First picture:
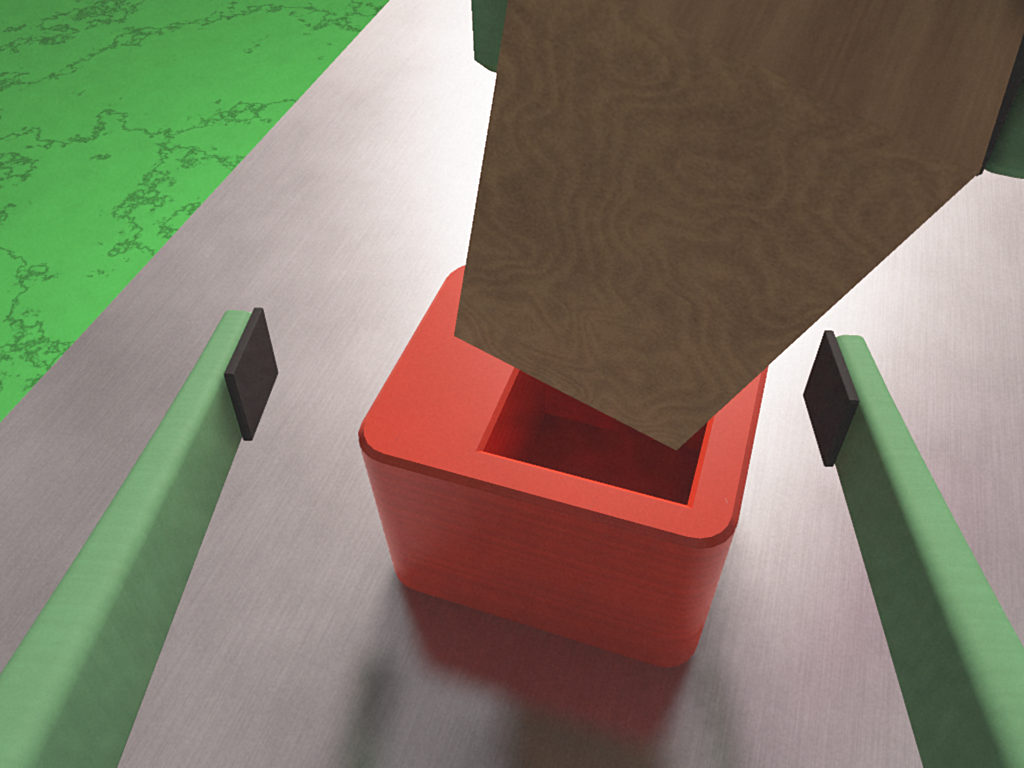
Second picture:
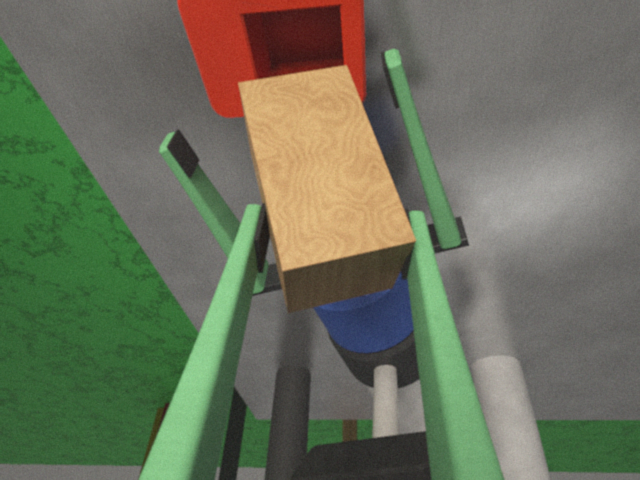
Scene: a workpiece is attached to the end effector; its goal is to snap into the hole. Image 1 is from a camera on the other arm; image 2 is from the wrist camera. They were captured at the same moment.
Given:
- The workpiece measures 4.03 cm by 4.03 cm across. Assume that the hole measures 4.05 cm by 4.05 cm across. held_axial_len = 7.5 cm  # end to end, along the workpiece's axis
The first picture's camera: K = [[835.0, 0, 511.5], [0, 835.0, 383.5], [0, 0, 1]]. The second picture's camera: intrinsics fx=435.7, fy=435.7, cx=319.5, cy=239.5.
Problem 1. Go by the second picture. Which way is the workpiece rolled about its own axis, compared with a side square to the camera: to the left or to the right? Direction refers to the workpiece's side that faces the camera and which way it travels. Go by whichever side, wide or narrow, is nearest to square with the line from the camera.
right
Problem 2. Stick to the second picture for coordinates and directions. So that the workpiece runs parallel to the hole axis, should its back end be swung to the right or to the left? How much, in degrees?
left, 19°
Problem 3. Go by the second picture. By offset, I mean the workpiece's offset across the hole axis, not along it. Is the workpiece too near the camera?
No
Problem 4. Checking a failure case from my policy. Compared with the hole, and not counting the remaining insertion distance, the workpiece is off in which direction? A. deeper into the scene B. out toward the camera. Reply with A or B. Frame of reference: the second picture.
A
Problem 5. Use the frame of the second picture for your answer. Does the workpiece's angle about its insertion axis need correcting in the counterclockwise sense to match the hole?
Yes.
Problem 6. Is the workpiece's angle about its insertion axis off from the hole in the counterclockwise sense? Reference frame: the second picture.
No.
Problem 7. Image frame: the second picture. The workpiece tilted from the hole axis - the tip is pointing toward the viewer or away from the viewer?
toward
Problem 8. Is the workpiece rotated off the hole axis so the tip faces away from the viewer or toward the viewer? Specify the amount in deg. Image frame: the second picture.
toward, 11°
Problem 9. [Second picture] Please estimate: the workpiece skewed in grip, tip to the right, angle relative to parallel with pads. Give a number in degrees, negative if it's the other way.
-17
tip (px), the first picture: (613, 296)
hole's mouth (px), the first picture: (609, 397)
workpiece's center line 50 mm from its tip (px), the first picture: (719, 97)
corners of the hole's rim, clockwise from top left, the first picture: (545, 310), (725, 349), (687, 502), (482, 448)
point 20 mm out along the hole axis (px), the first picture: (615, 328)
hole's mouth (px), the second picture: (297, 58)
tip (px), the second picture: (294, 113)
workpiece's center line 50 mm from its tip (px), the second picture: (326, 217)
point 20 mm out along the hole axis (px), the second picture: (294, 82)
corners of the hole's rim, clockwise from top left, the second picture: (242, 16), (340, 6), (346, 96), (262, 102)
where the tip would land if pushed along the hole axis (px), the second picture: (300, 70)
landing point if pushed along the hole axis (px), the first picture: (603, 418)
